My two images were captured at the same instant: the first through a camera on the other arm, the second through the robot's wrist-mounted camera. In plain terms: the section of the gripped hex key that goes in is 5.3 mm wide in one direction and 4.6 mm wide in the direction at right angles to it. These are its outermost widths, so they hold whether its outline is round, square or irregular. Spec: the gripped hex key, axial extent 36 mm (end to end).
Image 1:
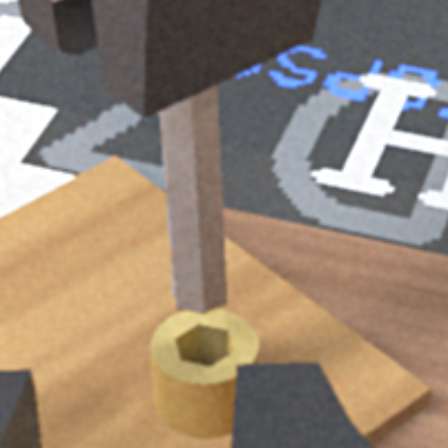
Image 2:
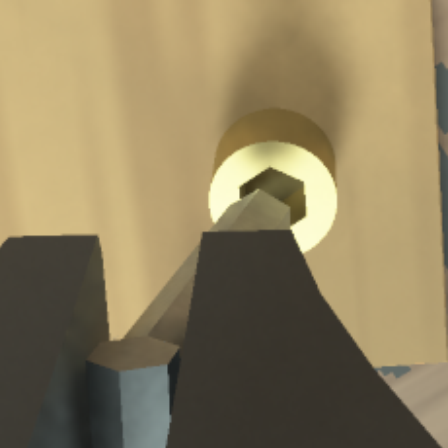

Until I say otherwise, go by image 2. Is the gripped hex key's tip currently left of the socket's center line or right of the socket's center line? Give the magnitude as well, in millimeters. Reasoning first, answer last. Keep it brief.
Tip at (261, 222), socket at (273, 201)
Gap along the axis ≈ 4.7 mm
Pushed straight in, it lands at (262, 197)
Its miss has a component of 10.6 px left
Scale that way ≈ 13.03 px/mm
Offset = 10.6 / 13.03 = 0.8 mm
Answer: left, 0.8 mm

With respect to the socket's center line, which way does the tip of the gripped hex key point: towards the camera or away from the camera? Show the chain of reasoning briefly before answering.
Tip at (261, 222)
30 mm back along its center line: (150, 377)
If it were straight, that would be at (247, 432)
The difference has a component of 43.5 px towards the camera
At about 15.13 px/mm, that's 43.5 / 15.13 = 2.9 mm
Its tail end leans asin(2.9 / 30) = 6° that way, so its tip points away from the camera
Answer: away

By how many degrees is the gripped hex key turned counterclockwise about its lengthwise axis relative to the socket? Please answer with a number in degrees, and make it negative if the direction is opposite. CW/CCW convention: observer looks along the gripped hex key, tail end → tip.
-3

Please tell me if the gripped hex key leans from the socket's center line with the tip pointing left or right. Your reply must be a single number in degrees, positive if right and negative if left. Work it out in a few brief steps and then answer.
Tip at (261, 222)
30 mm back along its center line: (150, 377)
If it were straight, that would be at (247, 432)
The difference has a component of 99.7 px left
At about 17.5 px/mm, that's 99.7 / 17.5 = 5.7 mm
Its tail end leans asin(5.7 / 30) = 11° that way, so its tip points right
Answer: 11

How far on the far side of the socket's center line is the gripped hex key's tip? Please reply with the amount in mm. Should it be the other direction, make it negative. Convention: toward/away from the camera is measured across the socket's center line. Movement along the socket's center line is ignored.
-0.3

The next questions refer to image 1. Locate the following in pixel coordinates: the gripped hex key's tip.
(200, 301)

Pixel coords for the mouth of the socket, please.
(204, 345)

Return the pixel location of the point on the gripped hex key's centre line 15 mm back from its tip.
(190, 147)

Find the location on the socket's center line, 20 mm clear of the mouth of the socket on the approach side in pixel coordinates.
(196, 170)

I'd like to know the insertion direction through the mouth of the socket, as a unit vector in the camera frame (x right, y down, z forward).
[0.00, 0.68, 0.74]

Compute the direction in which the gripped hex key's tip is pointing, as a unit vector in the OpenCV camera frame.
[0.03, 0.82, 0.58]

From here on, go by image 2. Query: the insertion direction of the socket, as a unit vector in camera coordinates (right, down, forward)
[0.01, -0.44, 0.90]

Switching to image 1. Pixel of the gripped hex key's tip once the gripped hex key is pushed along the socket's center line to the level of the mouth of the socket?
(202, 338)

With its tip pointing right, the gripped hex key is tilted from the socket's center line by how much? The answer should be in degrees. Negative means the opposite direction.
1

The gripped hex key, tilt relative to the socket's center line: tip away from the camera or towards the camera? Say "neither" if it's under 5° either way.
towards
